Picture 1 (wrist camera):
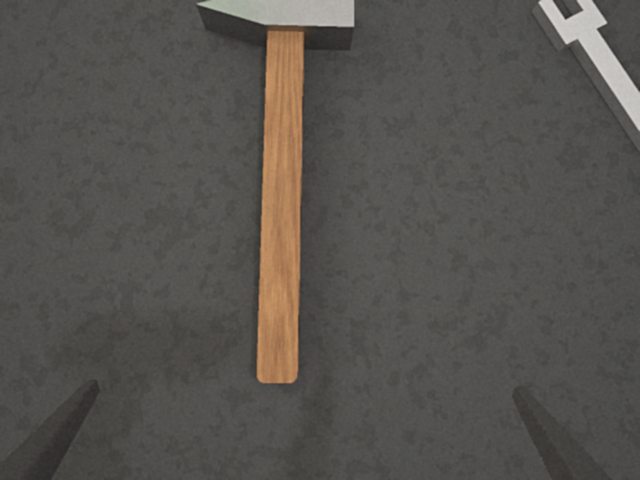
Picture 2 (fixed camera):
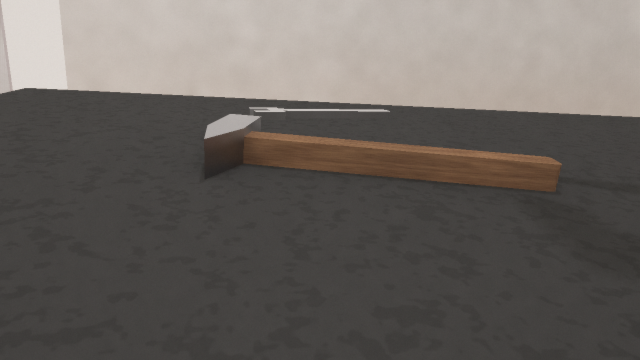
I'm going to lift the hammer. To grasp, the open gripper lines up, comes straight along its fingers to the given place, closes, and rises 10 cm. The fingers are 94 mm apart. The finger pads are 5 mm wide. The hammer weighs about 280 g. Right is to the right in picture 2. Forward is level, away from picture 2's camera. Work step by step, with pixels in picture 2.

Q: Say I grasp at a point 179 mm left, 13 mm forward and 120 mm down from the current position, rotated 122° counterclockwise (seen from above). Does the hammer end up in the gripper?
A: Open fingertips: (153, 144) and (296, 139)
Their height above the table: 7 mm
Way in: clear.
The fingers overlap it by 19 mm from their tips.
Width at the pads: 31 mm
Once gripped, the pads press on it about 5° from head-on.
Weight: about 280 g
Center of mass: (252, 142)
The pads can hold that.
Answer: Yes
